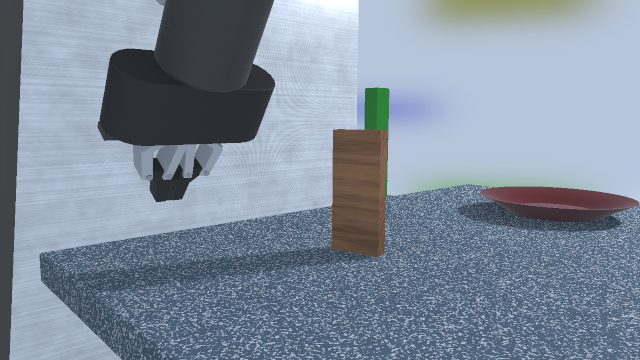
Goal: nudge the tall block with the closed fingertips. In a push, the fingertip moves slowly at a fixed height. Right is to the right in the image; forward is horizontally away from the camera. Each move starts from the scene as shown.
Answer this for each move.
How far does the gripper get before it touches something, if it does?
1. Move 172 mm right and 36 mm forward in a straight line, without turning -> All the way
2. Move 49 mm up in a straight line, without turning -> All the way
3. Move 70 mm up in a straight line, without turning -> All the way
